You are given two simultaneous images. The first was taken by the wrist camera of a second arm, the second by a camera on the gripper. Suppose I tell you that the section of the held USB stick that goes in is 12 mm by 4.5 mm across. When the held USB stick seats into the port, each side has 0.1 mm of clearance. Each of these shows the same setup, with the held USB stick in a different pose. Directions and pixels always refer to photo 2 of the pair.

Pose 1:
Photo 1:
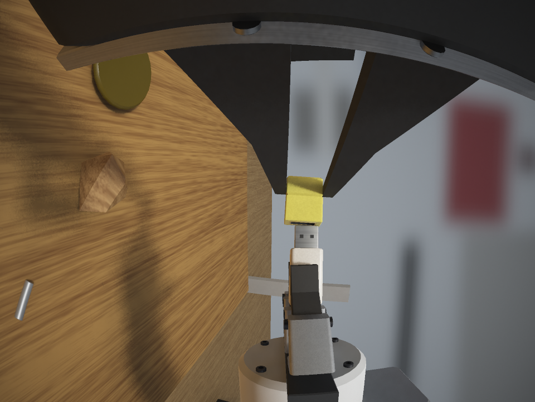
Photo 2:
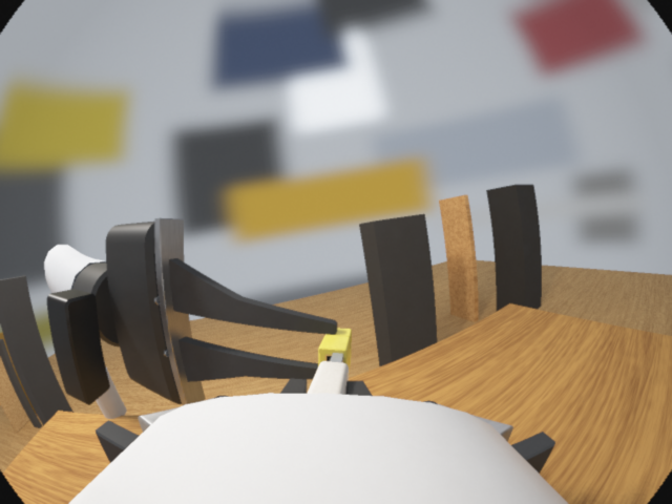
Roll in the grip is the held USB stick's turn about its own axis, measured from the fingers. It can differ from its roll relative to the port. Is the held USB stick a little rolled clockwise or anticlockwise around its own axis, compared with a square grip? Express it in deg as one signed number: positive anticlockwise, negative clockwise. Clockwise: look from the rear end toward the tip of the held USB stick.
0

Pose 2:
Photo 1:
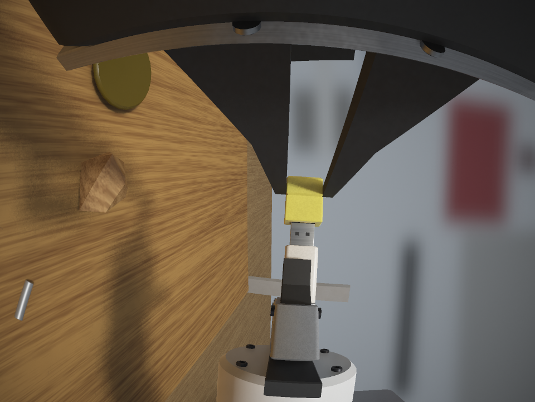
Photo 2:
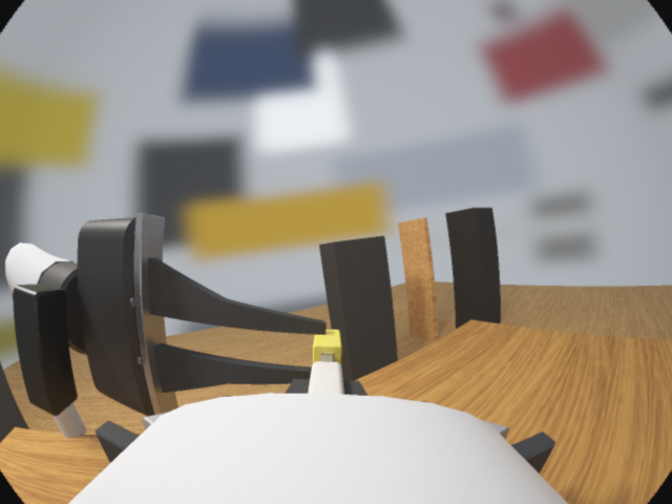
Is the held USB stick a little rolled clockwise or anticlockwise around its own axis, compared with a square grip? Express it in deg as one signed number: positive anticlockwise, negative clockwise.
0

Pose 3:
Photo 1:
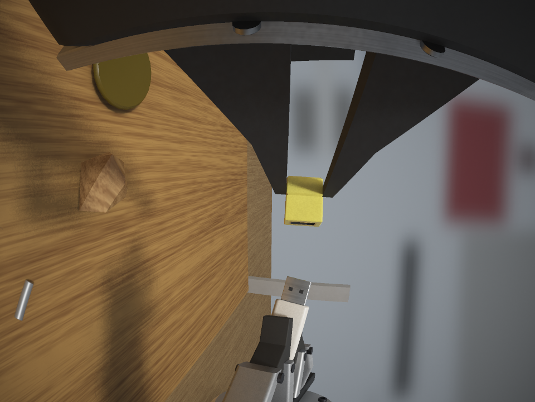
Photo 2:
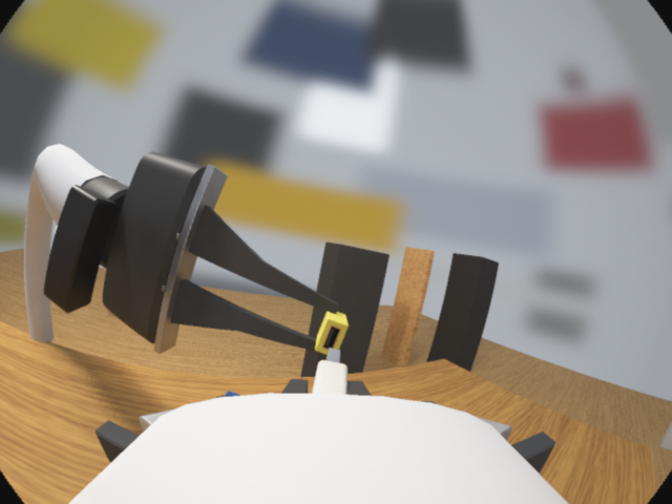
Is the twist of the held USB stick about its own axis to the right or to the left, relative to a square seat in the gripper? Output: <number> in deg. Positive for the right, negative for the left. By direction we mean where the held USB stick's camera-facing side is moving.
+9

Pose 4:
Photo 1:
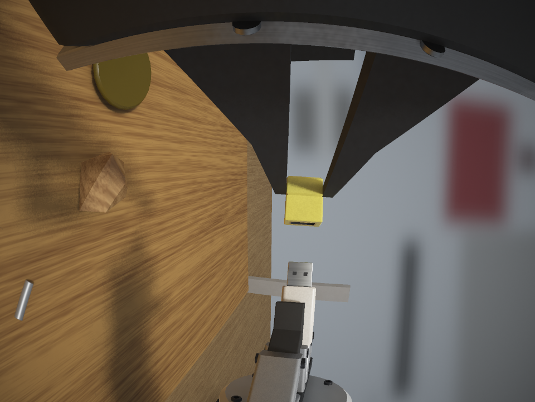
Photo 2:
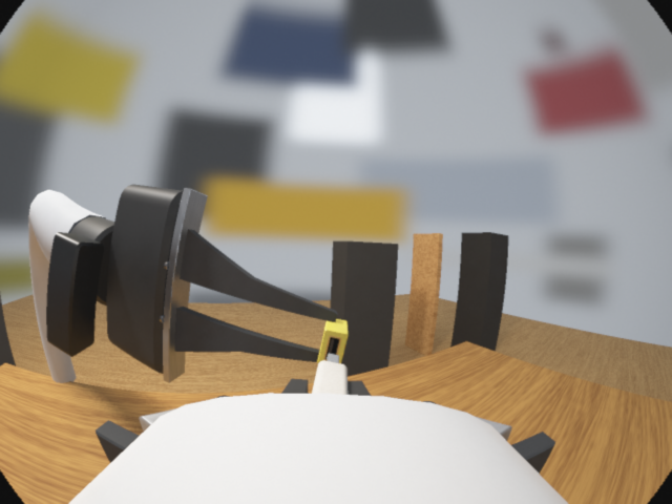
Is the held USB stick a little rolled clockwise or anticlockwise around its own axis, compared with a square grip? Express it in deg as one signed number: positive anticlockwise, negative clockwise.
-10

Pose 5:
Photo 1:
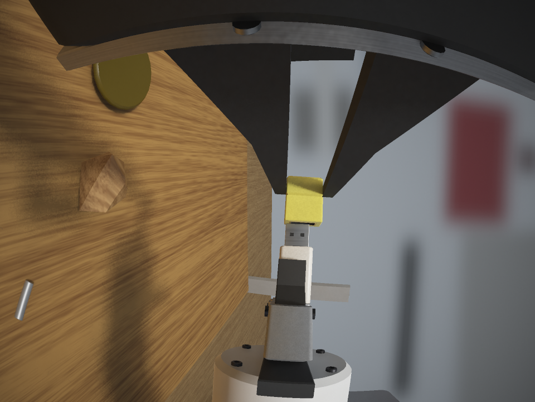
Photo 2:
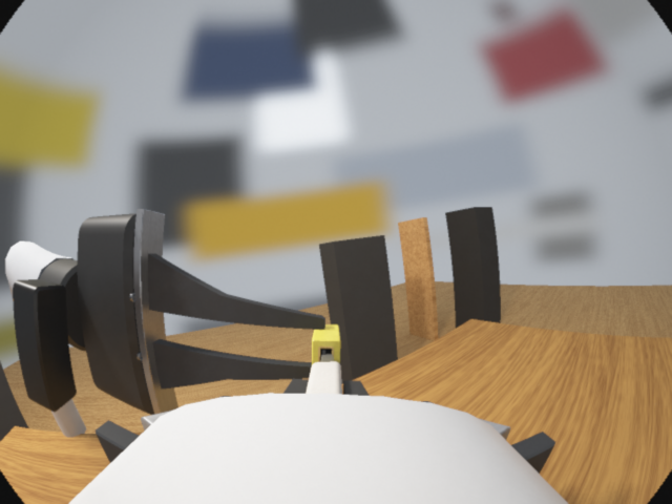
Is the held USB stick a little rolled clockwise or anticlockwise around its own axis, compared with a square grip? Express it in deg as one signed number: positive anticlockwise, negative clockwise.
+5
